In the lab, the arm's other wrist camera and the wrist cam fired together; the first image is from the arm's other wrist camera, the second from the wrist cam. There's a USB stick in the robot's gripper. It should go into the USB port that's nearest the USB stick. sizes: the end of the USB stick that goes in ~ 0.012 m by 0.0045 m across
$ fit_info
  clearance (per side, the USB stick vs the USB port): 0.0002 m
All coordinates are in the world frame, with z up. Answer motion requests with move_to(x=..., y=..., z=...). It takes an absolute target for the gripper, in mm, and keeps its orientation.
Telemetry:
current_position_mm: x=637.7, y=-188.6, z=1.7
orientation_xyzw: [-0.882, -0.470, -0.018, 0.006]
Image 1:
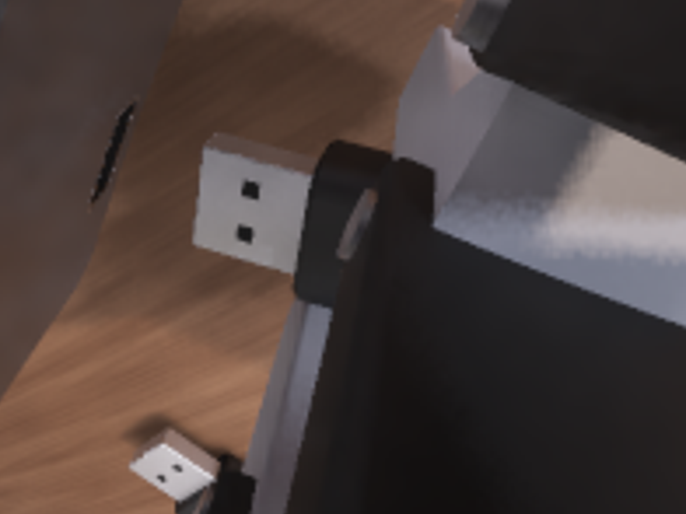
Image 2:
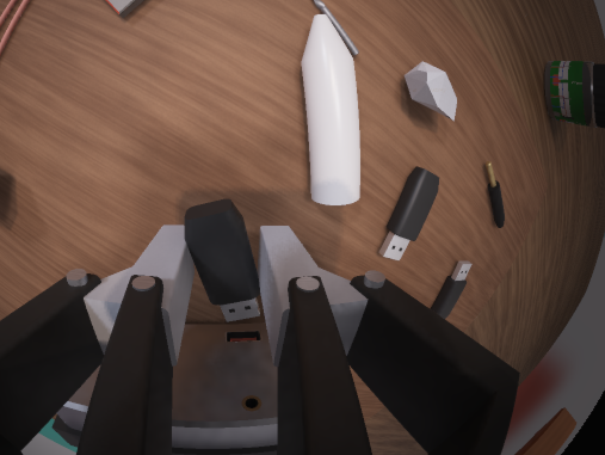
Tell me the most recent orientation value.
[-0.882, -0.470, -0.018, 0.006]
